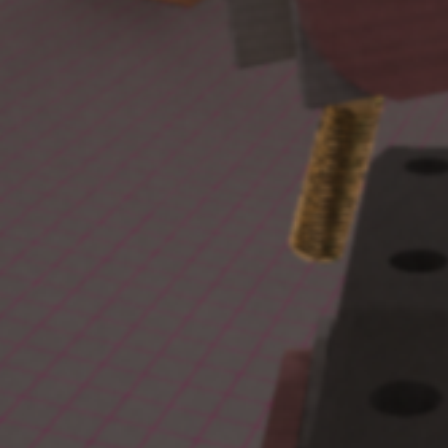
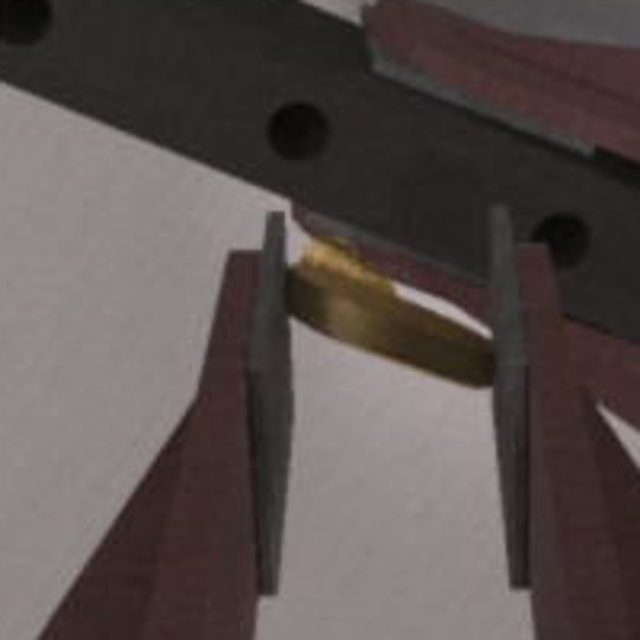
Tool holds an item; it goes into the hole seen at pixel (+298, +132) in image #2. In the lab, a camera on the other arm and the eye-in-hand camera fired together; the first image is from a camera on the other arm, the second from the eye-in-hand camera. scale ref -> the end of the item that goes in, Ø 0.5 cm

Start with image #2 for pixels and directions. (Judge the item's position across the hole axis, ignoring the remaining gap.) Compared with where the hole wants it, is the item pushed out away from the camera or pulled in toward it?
Pushed out

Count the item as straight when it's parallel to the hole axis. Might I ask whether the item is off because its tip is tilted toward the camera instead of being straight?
No

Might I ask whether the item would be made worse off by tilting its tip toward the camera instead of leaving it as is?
No

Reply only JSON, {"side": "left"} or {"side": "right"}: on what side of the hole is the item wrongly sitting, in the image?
{"side": "right"}

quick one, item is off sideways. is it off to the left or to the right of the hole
to the right

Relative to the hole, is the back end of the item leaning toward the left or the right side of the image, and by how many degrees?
Toward the right side, 11.7 degrees

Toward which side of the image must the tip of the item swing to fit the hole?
Right

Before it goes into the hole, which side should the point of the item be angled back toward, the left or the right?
It should be angled back toward the right.
